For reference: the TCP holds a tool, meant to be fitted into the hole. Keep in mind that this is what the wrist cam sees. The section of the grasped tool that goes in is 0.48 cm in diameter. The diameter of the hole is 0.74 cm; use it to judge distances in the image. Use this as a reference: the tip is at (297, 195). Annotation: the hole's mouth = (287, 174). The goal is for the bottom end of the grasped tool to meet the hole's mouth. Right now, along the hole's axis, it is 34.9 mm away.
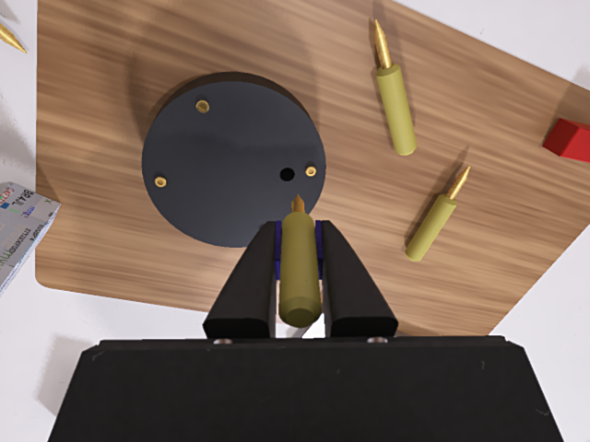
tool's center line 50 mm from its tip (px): (299, 277)
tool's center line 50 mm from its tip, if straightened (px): (321, 280)
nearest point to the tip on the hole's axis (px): (297, 213)
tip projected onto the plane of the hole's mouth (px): (287, 158)
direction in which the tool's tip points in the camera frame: [0.01, -0.54, 0.84]
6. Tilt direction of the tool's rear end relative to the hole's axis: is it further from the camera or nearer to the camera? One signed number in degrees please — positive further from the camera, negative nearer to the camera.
-3.4
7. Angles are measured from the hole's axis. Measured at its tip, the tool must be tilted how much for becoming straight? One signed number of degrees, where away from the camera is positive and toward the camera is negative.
-3.4°
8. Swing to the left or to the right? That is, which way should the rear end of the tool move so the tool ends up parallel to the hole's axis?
right
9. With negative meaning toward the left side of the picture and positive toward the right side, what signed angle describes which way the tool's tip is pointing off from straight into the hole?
+6.7°
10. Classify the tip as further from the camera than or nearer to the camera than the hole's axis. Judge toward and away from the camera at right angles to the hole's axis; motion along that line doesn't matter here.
nearer
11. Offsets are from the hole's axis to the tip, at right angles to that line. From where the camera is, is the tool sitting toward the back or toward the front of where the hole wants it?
front
